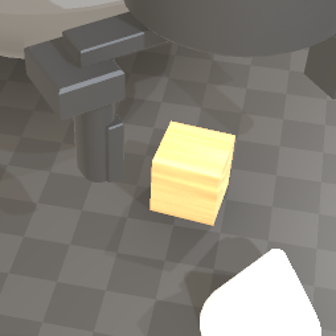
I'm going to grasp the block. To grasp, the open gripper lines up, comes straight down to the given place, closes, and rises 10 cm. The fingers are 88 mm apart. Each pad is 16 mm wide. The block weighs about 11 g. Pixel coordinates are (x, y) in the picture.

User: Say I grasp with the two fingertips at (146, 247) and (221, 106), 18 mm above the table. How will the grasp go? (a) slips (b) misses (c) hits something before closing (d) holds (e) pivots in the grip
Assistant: d
